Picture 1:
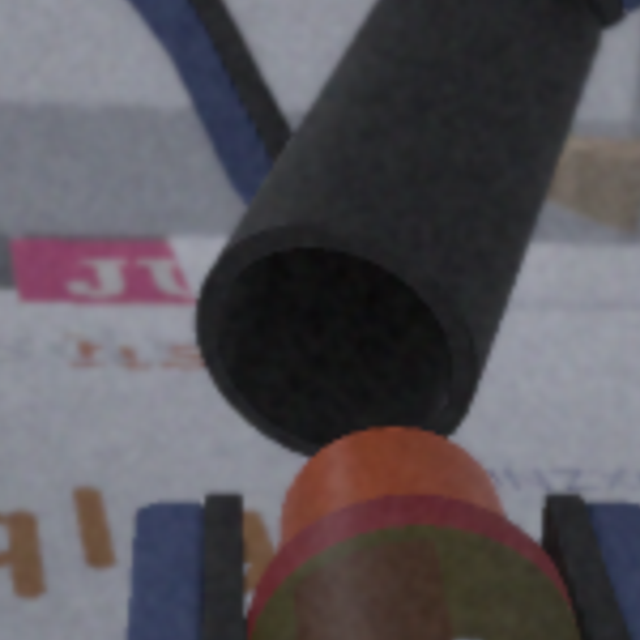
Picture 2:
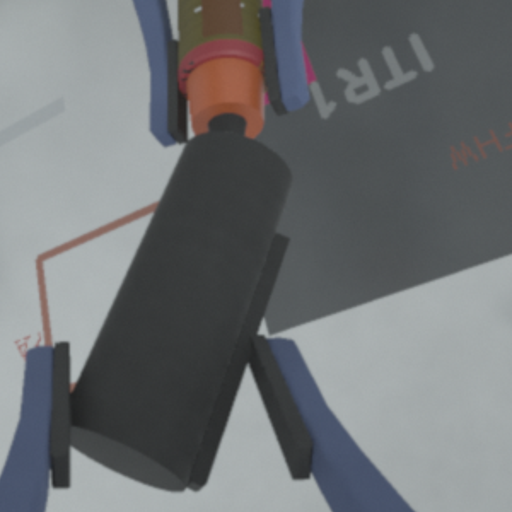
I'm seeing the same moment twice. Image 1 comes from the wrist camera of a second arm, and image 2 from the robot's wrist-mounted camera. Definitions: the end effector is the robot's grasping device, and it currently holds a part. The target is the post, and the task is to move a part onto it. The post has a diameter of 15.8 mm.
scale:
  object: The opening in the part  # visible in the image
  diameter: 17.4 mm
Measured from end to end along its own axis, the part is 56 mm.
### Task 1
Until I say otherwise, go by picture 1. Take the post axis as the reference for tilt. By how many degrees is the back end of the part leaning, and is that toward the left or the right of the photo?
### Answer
20°, toward the right.
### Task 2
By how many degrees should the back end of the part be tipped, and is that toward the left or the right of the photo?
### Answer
20°, toward the left.
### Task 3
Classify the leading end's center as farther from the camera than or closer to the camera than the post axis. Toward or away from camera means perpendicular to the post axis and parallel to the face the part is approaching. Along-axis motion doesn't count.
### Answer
closer
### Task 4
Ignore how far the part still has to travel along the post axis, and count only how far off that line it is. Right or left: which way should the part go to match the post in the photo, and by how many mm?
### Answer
Right, 2 mm
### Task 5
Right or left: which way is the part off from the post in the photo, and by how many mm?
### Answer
Left, 2 mm
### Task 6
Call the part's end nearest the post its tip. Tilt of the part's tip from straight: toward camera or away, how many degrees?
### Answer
Away, 6°
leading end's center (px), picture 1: [331, 352]
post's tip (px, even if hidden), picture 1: [381, 464]
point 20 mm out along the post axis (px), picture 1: [359, 327]
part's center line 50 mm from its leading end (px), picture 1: [480, 43]
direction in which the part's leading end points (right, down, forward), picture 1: [-0.33, 0.47, -0.82]
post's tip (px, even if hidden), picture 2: [229, 154]
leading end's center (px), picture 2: [236, 167]
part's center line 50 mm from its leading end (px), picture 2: [133, 422]
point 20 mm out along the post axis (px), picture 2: [234, 243]
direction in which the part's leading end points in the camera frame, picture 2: [0.41, -0.77, 0.49]
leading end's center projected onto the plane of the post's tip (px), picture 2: [234, 136]
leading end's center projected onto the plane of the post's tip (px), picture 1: [338, 403]
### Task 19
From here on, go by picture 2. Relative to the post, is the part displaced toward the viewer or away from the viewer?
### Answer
Toward the viewer
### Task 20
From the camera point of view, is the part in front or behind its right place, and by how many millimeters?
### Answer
In front, 5 mm
